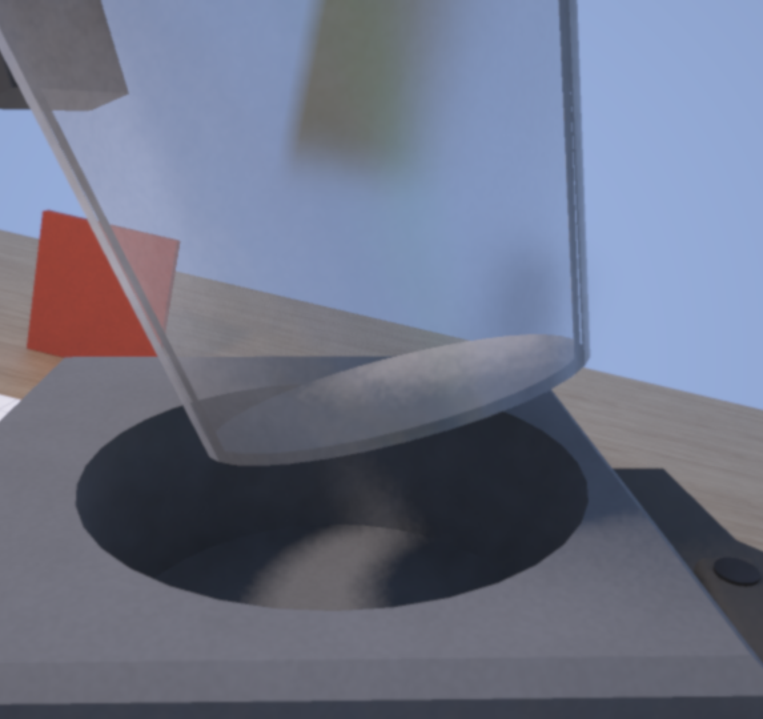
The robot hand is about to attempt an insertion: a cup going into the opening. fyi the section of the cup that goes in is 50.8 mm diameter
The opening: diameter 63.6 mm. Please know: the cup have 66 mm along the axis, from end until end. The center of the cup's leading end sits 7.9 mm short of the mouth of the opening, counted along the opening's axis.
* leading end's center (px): (394, 393)
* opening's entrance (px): (333, 464)
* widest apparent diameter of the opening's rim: 510 px
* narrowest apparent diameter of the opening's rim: 226 px
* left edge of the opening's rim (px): (89, 460)
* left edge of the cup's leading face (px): (211, 441)
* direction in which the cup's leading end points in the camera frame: [0.26, 0.96, 0.14]
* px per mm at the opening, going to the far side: 3.3
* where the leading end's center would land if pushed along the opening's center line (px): (393, 448)

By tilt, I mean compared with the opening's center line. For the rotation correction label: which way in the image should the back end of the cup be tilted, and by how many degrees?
Right, 15°

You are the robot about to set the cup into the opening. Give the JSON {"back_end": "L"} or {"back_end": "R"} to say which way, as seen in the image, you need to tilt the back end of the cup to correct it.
{"back_end": "R"}

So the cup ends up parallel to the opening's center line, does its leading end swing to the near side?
no

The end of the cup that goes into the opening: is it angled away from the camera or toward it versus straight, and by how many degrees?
Toward the camera, 9°

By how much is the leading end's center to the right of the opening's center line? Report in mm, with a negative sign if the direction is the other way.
7.9

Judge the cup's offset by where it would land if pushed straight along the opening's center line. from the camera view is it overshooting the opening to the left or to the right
to the right

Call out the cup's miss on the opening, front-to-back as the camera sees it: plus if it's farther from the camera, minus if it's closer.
+5.1 mm

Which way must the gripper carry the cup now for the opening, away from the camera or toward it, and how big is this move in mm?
Toward the camera, 5.1 mm.
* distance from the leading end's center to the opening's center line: 9.4 mm
